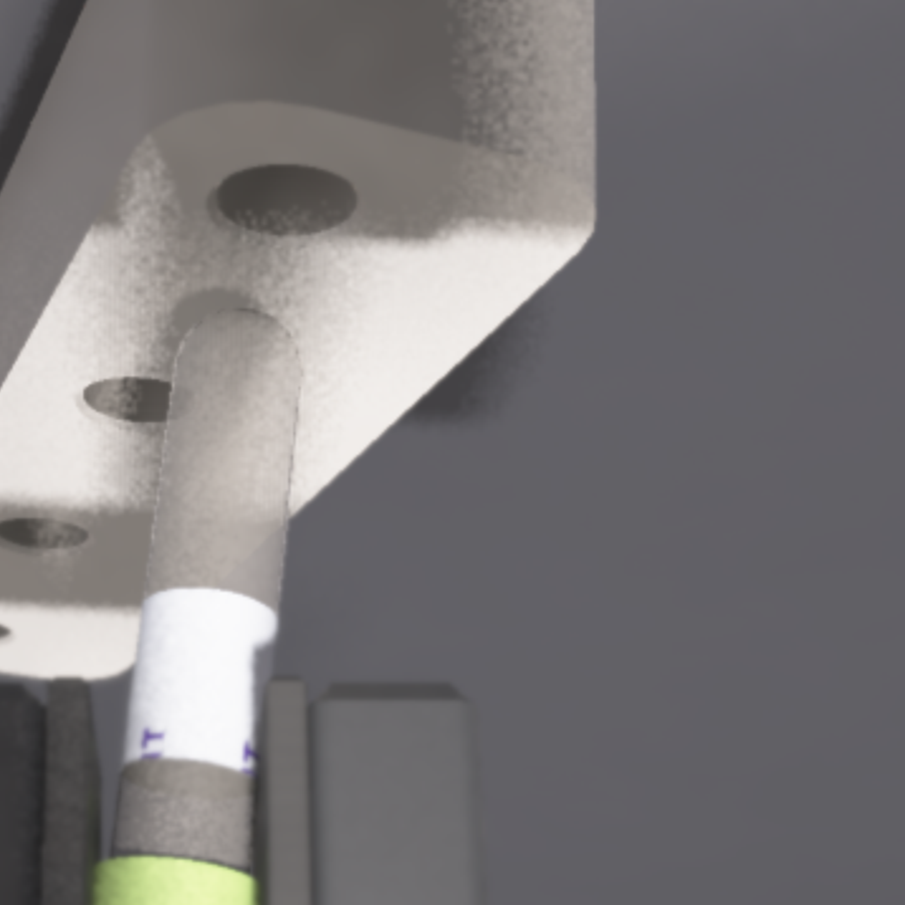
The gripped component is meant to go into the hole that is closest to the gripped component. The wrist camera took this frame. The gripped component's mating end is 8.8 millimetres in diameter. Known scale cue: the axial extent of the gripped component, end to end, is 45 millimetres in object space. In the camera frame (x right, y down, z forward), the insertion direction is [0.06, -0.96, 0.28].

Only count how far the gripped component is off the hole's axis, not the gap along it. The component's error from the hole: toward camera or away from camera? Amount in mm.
Away from camera, 2.3 mm.
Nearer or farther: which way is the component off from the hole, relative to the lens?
Farther
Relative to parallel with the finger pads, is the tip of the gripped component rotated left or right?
right
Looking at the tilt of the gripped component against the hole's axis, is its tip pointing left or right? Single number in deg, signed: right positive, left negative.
3
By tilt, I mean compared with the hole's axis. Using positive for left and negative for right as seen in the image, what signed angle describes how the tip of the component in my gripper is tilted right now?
-3°
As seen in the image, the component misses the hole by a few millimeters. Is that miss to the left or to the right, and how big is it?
To the left, 2.4 mm
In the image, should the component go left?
No
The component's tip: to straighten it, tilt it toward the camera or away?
Toward, by 3°.
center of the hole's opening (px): [285, 207]
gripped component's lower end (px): [245, 317]
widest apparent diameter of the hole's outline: 142 px
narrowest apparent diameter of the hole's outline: 74 px
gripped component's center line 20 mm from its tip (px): [213, 583]
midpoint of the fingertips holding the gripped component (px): [176, 731]
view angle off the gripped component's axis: 59°
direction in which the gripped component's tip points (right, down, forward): [0.12, -0.93, 0.34]
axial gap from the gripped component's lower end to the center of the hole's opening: 7.3 mm
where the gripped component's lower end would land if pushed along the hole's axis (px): [249, 223]
